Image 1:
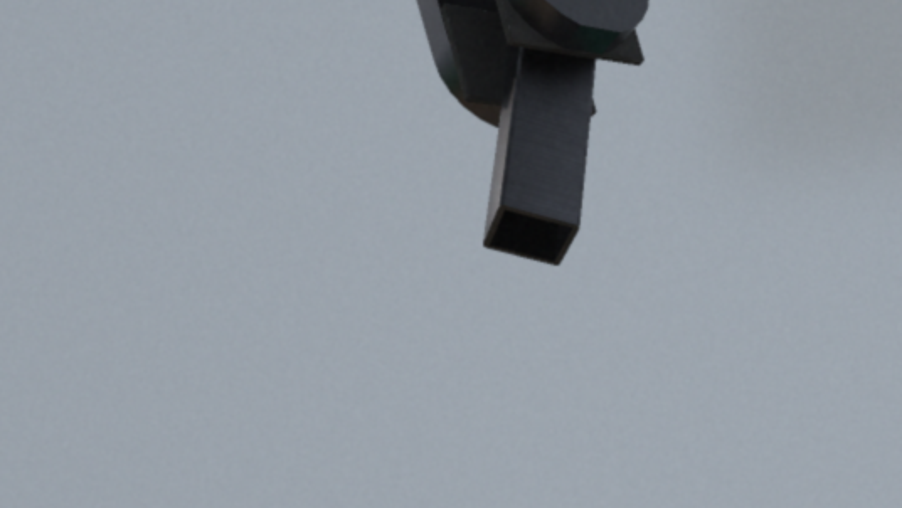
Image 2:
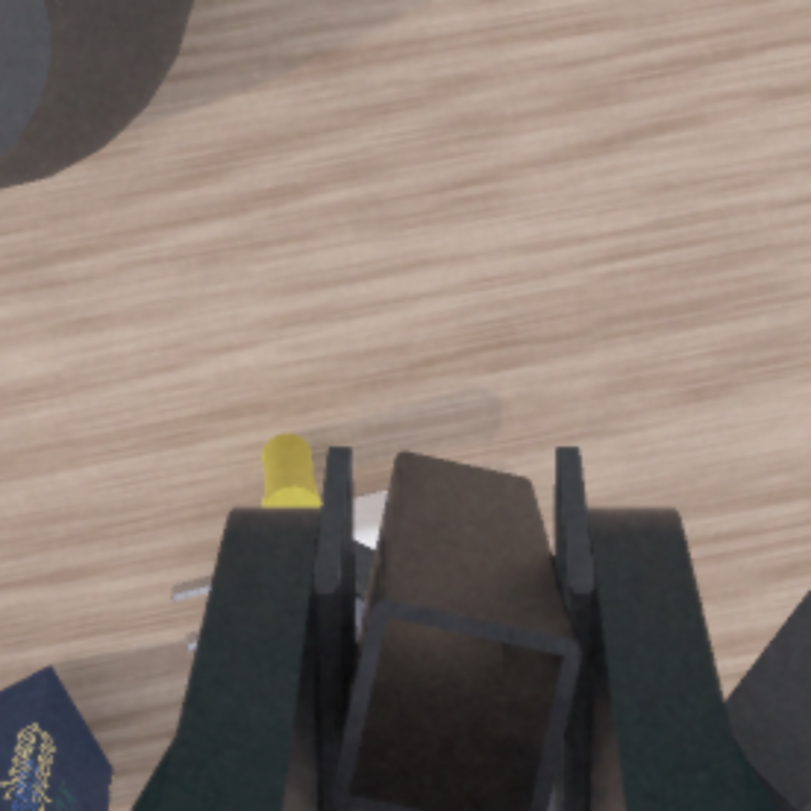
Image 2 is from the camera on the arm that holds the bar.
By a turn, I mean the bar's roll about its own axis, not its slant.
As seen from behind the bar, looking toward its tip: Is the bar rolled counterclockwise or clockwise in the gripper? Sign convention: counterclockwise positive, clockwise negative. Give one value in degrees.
-12

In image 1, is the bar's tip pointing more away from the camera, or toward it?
Toward

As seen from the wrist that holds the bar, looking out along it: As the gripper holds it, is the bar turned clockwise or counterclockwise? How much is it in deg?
Clockwise, 12°

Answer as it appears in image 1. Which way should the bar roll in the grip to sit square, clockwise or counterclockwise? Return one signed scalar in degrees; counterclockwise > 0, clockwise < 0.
-12

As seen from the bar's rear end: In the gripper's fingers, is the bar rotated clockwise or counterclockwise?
Clockwise
